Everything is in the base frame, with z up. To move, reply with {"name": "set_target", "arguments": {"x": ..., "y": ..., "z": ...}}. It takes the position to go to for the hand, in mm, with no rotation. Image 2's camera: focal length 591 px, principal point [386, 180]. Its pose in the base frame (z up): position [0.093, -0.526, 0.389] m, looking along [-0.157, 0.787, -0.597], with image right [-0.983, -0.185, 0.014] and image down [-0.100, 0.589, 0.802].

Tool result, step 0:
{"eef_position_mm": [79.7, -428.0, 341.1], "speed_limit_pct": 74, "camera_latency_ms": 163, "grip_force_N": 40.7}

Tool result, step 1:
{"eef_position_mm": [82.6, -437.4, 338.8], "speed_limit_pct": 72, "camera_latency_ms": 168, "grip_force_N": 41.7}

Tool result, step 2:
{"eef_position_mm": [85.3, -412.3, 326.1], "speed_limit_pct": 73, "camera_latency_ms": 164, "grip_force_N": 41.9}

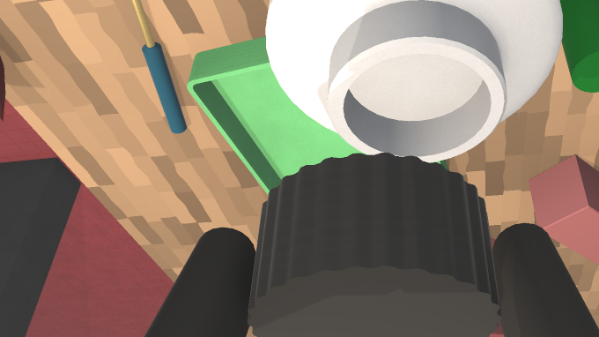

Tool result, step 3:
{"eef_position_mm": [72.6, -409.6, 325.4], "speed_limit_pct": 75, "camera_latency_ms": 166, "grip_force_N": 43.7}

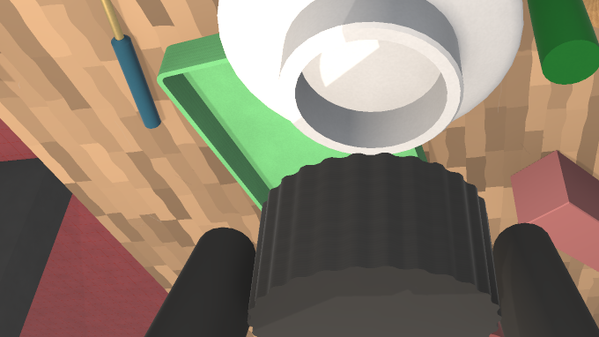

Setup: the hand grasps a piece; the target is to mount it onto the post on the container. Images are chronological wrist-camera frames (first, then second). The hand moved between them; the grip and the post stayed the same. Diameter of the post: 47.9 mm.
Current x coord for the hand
72.6
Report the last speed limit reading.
75%
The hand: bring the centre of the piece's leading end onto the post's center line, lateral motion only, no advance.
{"name": "set_target", "arguments": {"x": 74.7, "y": -417.4, "z": 325.4}}
